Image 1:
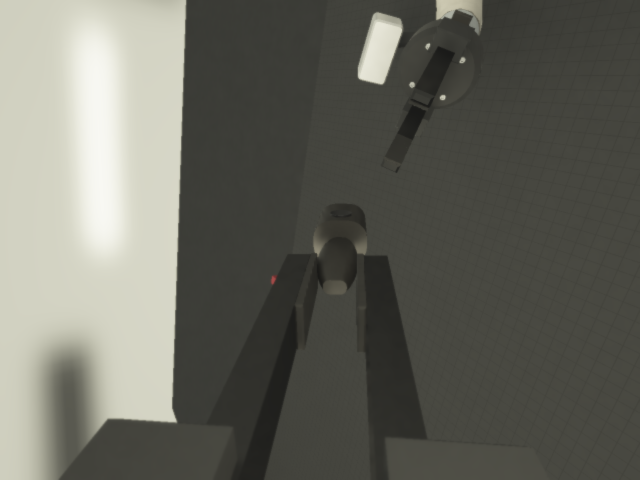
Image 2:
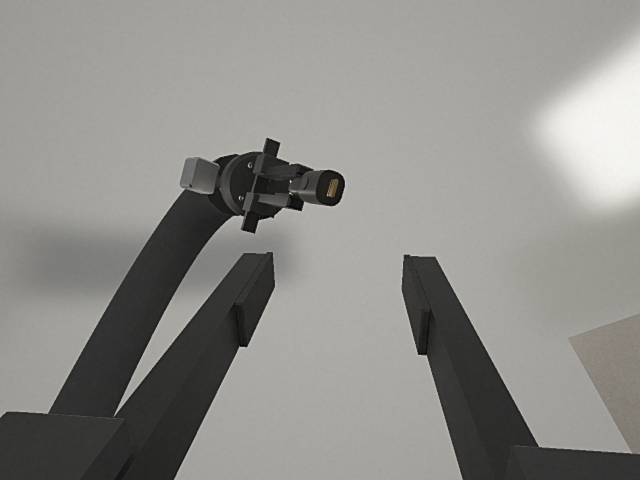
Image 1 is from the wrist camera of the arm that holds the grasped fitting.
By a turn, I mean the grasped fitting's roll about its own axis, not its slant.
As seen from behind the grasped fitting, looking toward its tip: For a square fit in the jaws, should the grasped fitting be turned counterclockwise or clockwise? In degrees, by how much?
0.0°
